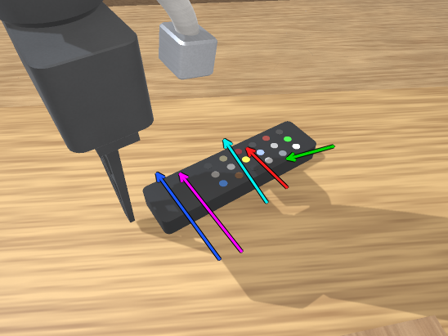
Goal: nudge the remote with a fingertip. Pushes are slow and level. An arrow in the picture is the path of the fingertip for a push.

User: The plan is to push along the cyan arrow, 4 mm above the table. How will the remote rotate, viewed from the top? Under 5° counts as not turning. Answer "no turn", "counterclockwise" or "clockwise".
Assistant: counterclockwise
